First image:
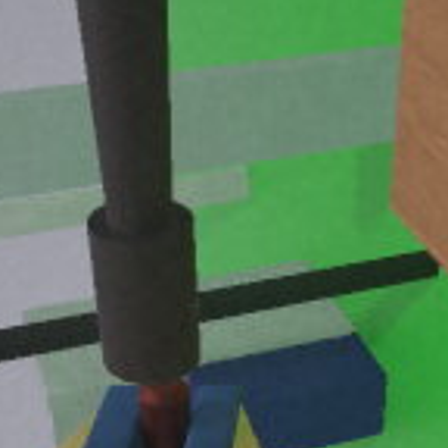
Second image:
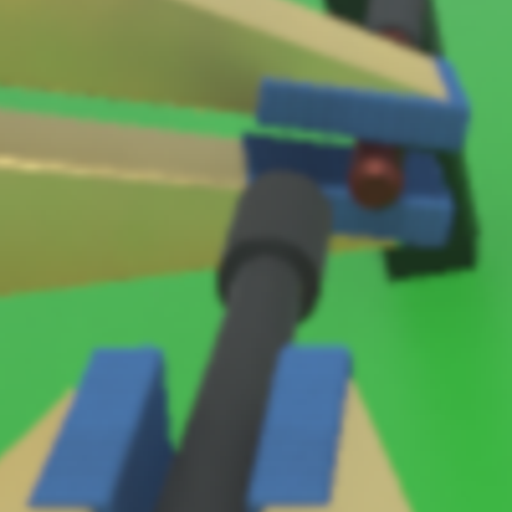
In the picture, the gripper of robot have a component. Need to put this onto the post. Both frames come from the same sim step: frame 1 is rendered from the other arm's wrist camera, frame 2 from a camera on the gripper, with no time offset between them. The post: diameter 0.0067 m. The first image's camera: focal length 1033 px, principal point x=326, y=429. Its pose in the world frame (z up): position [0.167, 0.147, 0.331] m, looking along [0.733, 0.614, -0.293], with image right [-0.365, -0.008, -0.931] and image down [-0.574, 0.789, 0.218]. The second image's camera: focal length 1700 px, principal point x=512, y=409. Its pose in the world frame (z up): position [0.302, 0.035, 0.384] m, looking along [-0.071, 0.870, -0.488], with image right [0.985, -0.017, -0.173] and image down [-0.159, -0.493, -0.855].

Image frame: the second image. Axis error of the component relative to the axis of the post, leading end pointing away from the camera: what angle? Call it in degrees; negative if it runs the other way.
0.0
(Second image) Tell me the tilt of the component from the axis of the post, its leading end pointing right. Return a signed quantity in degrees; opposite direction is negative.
0.1
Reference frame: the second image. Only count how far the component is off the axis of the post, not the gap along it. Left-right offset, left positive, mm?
9.8 mm
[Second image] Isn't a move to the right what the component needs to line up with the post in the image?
Yes
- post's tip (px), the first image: x=163, y=383
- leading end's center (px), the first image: x=152, y=358
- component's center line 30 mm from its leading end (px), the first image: x=130, y=101
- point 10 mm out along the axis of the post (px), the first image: x=158, y=316
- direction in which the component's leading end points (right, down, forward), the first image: [-0.03, 0.79, 0.61]
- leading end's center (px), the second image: x=284, y=216
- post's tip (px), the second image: x=375, y=190
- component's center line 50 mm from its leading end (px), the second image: x=229, y=453
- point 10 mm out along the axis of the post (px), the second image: x=370, y=225
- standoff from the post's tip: 10.3 mm
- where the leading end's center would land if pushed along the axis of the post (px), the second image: x=292, y=180
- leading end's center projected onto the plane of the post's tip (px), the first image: x=158, y=429
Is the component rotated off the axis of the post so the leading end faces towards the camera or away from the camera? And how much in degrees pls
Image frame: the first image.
away, 0.1 degrees
